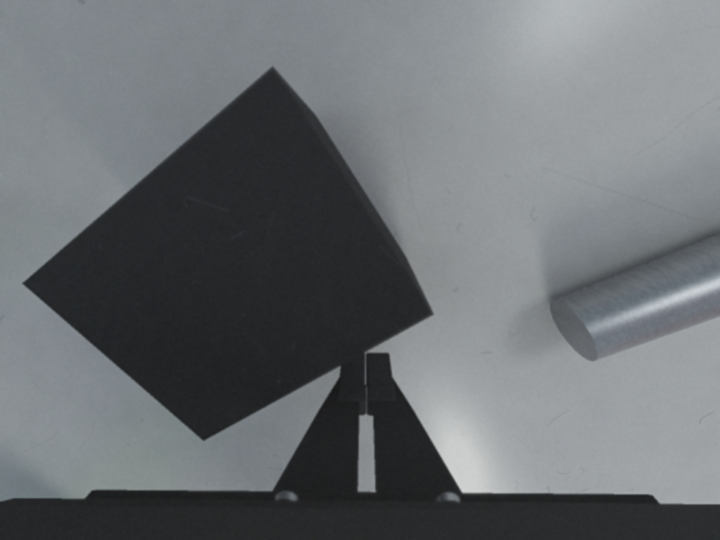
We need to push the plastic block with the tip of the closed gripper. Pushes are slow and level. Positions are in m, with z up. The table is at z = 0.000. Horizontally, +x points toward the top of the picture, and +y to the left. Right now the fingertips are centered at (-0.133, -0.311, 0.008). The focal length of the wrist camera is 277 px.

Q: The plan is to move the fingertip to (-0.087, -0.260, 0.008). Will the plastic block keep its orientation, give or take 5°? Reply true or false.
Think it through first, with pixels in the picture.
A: The push goes from (365, 359) to (240, 262).
In the picture, it goes mostly left.
The center of mass is at (263, 266). Projected to the push's height, it's at (278, 252).
The push's line passes below the center of mass.
Pushing left, below the center of mass, turns it clockwise.
Answer: false
